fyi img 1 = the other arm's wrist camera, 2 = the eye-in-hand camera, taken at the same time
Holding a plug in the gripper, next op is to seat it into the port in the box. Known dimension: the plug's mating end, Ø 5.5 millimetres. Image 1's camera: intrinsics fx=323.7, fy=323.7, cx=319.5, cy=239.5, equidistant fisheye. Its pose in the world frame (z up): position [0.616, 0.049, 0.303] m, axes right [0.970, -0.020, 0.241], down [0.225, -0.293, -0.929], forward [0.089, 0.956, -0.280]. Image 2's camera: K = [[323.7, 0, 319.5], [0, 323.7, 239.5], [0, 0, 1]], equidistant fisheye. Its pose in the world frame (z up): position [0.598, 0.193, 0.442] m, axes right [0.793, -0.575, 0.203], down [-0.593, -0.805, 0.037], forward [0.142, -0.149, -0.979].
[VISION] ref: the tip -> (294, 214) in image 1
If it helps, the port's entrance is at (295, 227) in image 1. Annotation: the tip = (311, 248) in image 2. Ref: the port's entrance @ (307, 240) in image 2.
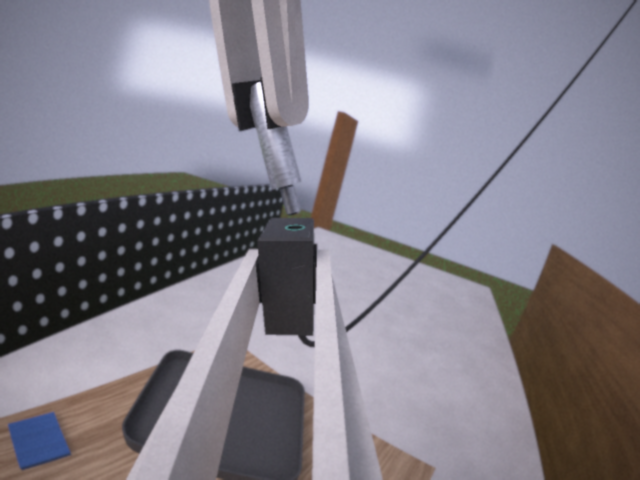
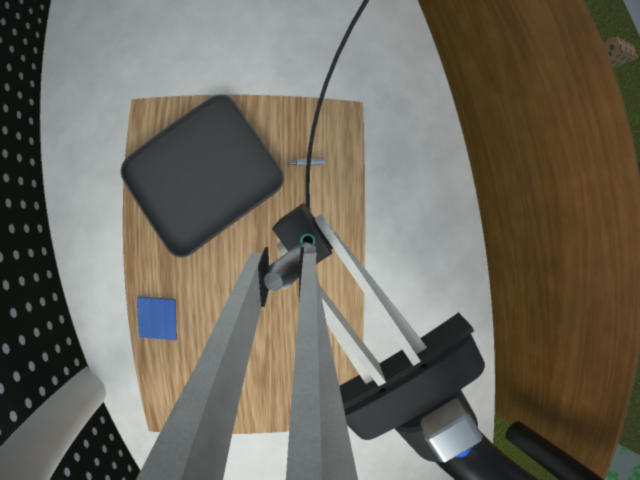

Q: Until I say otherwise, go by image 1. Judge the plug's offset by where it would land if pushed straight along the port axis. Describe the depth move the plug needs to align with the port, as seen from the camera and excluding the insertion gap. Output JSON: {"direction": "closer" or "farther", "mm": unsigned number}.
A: {"direction": "farther", "mm": 3.3}
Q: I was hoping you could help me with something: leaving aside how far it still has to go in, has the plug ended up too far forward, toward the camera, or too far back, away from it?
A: forward
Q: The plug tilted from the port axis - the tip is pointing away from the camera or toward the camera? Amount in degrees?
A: Toward, 8°
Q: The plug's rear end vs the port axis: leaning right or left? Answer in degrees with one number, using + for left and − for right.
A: 14
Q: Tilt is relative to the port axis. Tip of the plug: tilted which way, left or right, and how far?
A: 14° to the right
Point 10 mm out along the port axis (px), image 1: (294, 202)
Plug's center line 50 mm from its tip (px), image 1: (261, 87)
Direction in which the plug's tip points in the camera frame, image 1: [0.25, 0.95, 0.18]
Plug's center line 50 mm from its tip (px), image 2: (274, 280)
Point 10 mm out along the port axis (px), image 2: (307, 244)
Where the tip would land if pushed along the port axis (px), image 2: (311, 245)
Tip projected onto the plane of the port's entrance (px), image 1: (294, 229)
